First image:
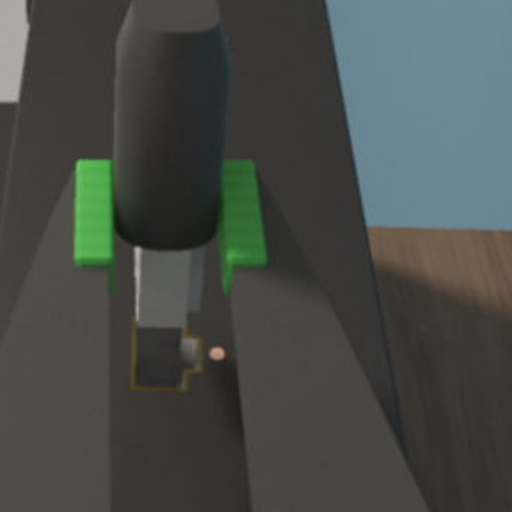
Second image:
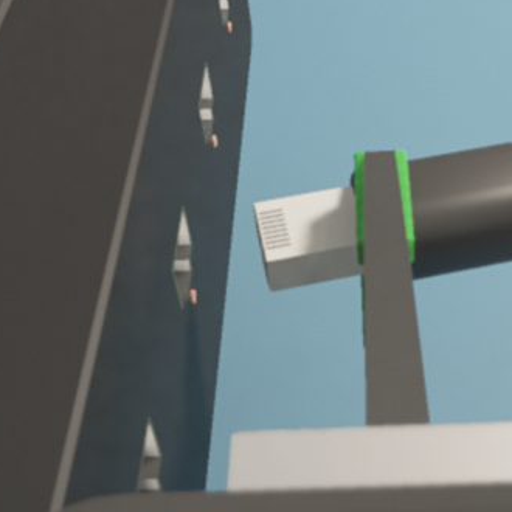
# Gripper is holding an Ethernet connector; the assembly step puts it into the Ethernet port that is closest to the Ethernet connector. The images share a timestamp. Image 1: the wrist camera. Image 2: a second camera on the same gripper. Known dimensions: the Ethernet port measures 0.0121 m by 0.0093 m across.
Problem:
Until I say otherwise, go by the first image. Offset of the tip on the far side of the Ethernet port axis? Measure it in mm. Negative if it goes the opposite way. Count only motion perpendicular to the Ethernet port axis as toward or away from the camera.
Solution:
0.7
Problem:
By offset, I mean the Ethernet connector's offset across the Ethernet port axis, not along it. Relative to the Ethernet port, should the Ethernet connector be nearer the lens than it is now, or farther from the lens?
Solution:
Nearer
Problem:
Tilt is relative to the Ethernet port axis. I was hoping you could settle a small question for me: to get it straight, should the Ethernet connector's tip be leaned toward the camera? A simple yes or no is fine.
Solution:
No
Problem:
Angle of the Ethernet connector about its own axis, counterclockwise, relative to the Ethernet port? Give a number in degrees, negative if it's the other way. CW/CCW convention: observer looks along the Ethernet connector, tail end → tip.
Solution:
2
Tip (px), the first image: (159, 301)
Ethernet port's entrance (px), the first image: (159, 353)
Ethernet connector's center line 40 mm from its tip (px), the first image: (173, 46)
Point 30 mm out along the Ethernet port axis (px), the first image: (167, 215)
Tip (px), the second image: (261, 247)
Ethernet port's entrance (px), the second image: (182, 256)
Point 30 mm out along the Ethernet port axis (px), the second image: (390, 247)
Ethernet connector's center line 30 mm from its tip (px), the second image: (462, 210)
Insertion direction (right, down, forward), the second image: [-1.00, 0.05, 0.05]
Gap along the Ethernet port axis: 11.5 mm
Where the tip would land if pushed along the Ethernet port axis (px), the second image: (182, 251)
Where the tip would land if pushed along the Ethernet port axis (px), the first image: (156, 349)
